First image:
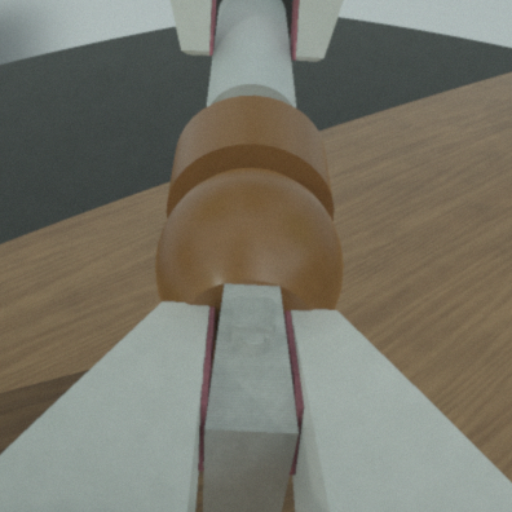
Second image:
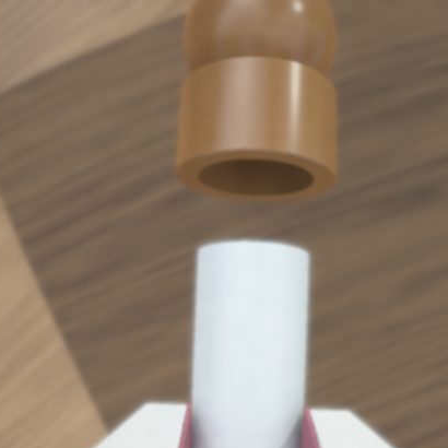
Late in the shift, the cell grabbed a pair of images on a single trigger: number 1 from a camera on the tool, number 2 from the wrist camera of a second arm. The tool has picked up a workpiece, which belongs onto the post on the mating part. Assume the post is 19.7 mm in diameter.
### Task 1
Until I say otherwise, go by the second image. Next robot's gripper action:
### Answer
It's lined up and straight, so guide it straight on.
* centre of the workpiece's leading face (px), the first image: (250, 161)
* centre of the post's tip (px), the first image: (251, 125)
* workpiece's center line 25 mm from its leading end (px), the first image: (249, 242)
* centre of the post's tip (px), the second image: (253, 253)
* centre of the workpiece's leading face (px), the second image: (255, 178)
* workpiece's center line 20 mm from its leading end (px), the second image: (258, 83)
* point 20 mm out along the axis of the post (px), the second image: (256, 149)
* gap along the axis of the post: 14 mm
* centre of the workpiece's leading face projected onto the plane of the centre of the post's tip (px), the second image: (253, 253)
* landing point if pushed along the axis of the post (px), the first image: (251, 125)
